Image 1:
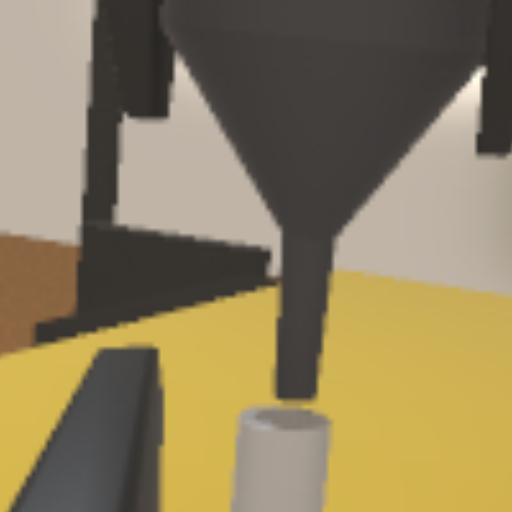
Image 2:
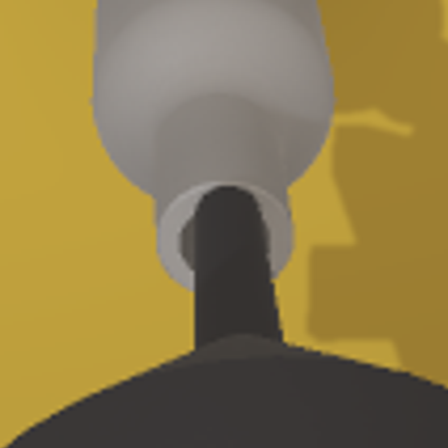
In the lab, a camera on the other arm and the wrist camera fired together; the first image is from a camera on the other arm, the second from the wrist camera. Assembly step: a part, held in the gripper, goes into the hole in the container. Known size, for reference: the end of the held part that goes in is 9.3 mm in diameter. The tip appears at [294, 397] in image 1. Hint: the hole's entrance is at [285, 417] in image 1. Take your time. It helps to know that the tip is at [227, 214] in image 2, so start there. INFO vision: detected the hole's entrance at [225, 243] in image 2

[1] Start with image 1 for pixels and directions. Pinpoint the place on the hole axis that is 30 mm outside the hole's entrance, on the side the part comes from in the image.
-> [300, 245]
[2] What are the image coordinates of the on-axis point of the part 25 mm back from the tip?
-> [307, 257]
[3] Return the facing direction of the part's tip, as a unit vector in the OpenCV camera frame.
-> [-0.09, 0.98, 0.18]
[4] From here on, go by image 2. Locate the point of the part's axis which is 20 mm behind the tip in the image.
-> [236, 319]
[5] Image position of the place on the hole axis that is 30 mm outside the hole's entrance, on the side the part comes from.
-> [238, 407]
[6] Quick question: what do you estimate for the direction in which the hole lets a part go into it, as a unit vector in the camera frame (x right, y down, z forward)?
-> [-0.06, -0.65, 0.76]
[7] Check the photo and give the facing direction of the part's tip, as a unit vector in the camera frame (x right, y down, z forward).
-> [-0.06, -0.65, 0.76]
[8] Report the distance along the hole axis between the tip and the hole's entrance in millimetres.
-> 2.4 mm
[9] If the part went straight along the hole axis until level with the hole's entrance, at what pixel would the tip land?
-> [226, 203]
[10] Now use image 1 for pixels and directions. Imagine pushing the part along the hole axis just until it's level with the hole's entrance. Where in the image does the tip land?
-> [293, 410]
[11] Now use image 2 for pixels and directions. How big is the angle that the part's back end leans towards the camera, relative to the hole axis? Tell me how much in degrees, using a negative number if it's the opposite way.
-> 0
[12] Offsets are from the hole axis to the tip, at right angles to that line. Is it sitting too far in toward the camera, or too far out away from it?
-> Too far in toward the camera
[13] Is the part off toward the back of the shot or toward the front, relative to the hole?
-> Toward the front
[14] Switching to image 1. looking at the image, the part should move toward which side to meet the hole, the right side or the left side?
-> the left side
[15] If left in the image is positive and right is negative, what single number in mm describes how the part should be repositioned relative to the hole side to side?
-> +1.3 mm
